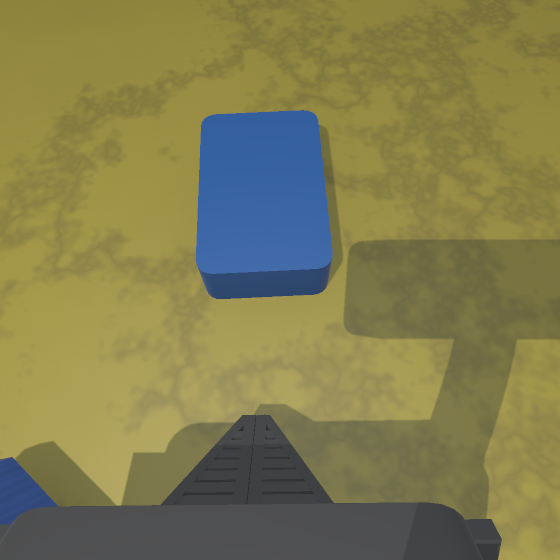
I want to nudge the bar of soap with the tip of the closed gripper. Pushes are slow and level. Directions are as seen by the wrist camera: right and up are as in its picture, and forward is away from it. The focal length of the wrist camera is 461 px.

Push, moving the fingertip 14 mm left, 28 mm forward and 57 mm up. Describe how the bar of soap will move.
It slides, and turns clockwise by about 10° (seen from above).

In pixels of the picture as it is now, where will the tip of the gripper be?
(222, 252)

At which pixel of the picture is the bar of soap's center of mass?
(263, 201)

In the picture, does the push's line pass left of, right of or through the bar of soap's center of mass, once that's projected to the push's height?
Left of it

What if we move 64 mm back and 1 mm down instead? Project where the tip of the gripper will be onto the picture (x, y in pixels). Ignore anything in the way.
(238, 537)

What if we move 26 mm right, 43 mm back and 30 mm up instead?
(360, 349)

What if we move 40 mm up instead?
(255, 299)
